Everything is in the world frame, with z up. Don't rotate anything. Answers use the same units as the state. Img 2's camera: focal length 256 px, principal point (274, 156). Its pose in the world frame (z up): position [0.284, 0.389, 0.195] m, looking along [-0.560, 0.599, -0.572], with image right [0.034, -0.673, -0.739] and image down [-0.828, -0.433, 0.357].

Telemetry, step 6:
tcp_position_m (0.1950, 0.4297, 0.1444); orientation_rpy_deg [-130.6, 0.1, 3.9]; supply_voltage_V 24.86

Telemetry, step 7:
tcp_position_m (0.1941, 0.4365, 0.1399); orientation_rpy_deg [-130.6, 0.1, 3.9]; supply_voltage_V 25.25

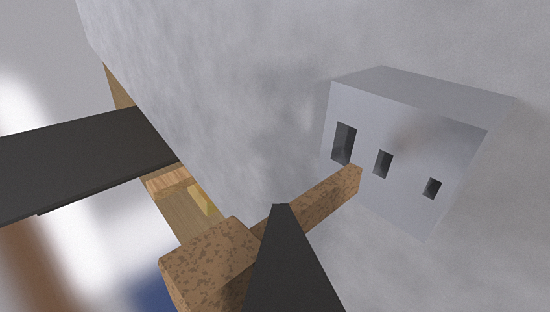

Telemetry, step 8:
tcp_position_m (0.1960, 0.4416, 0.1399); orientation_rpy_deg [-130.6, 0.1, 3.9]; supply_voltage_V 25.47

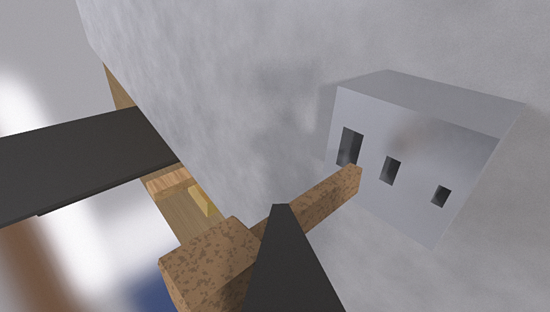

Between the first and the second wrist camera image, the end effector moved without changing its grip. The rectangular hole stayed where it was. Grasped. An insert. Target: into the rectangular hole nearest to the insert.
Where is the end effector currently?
(0.1960, 0.4416, 0.1399)
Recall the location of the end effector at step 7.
(0.1941, 0.4365, 0.1399)
